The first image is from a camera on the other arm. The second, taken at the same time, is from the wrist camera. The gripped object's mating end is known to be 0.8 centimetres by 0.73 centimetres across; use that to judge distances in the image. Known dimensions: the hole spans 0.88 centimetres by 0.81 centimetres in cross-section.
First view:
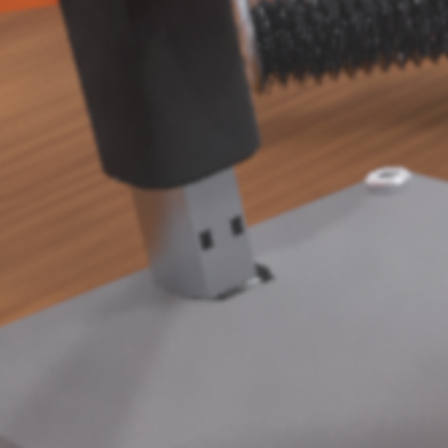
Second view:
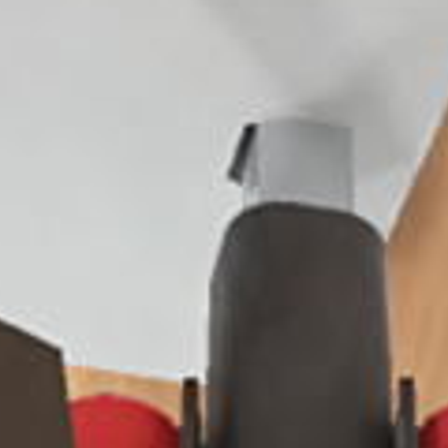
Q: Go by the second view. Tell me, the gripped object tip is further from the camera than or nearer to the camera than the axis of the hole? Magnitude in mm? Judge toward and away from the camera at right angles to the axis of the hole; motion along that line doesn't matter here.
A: nearer, 0.9 mm
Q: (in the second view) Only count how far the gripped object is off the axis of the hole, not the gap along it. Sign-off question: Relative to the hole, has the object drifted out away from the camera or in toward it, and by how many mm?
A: In toward the camera, 0.9 mm
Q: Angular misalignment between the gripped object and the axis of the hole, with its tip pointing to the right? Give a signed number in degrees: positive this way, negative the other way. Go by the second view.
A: +1
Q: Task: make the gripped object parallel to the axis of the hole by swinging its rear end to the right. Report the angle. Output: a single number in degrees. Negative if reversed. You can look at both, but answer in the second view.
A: +1
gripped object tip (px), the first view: (211, 280)
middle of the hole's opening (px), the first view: (225, 280)
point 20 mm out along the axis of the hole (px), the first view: (181, 75)
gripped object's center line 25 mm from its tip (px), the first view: (150, 22)
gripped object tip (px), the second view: (295, 154)
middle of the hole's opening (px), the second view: (283, 160)
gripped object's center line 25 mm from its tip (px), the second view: (297, 395)
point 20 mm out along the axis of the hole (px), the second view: (287, 353)
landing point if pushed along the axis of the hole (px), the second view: (295, 152)
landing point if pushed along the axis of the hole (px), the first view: (212, 283)
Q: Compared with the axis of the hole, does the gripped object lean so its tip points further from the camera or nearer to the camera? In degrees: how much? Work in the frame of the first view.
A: further, 2 degrees
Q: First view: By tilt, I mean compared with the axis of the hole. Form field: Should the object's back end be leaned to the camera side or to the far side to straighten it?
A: The back end should be leaned 2° to the far side.
